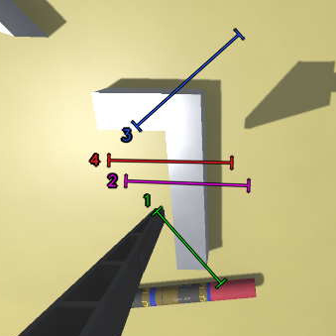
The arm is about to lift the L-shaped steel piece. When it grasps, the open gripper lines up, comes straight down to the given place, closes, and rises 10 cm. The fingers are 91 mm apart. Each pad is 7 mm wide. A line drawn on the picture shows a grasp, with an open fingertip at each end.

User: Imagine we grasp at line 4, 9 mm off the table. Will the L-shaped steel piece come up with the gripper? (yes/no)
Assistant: yes
